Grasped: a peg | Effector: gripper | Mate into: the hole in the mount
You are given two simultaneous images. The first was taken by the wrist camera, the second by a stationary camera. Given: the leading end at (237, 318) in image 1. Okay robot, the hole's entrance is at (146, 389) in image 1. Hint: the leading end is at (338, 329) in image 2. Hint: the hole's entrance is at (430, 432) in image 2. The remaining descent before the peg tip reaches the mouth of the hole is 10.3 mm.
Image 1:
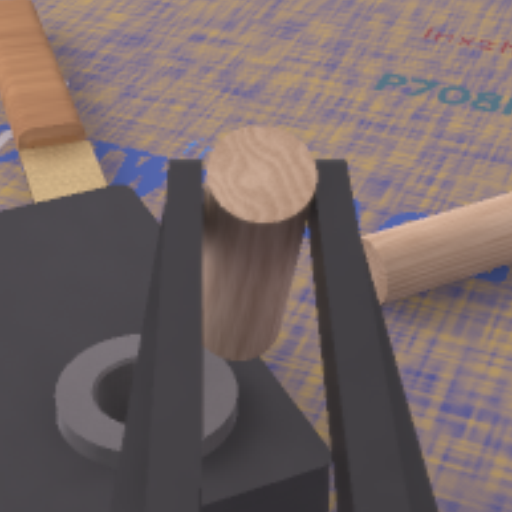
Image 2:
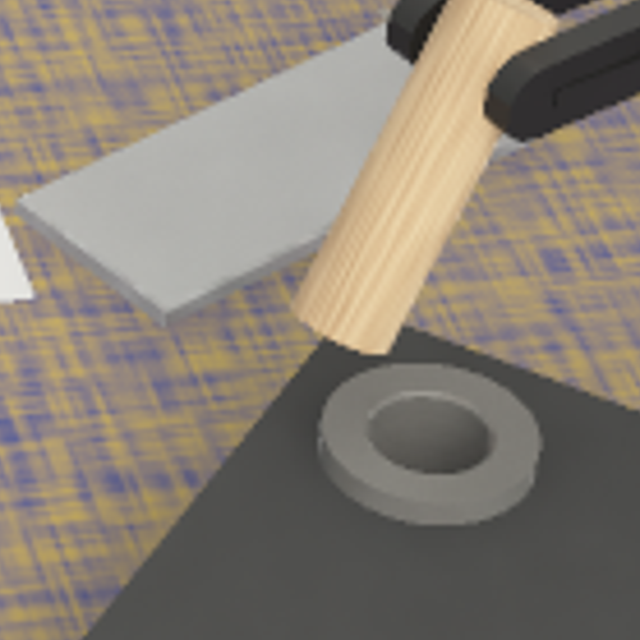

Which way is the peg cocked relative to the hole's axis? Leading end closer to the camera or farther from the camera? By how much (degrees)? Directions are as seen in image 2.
closer, 25 degrees
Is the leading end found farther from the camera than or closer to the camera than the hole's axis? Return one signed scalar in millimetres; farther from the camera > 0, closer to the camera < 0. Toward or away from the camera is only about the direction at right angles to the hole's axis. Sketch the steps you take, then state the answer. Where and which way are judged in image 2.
Image 2: leading end at (338, 329), hole at (430, 432)
Image 1: leading end at (237, 318), hole at (146, 389)
Let g be the gap along the axis, d the offset away from image 2's camera, and s the offset to the right in image 2
s ≈ -14.2 mm
In image 2 it looks 11.8 mm out along the axis: 0.77 g + 0.64 d + 0.01 s = 11.8
In image 1 it looks 10.8 mm out along the axis: 0.76 g - 0.49 d - 0.41 s = 10.8
Solving: g = 10.5 mm, d = 6.1 mm
Answer: +6.1
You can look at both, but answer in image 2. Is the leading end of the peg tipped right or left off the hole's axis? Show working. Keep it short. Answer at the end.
Leading end at (338, 329)
30 mm back along its center line: (441, 132)
If it were straight, that would be at (365, 150)
The difference has a component of 72.0 px right
At about 7.69 px/mm, that's 72.0 / 7.69 = 9.4 mm
Its upper end leans asin(9.4 / 30) = 18° that way, so its leading end points left
Answer: left
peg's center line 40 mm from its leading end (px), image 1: (256, 206)
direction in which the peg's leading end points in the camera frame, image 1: [-0.05, 0.48, 0.88]
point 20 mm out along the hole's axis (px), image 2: (450, 316)
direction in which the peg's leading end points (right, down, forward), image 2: [-0.40, 0.85, 0.34]
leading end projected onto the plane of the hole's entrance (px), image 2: (330, 388)
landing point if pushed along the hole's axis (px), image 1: (236, 368)
